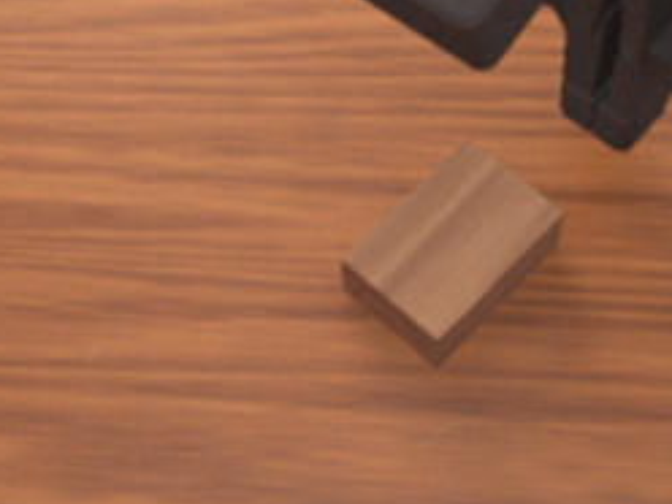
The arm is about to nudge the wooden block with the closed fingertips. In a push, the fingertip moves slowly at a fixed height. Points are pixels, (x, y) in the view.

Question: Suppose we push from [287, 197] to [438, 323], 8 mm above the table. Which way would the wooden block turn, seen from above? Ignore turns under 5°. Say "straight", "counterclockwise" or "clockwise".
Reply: counterclockwise
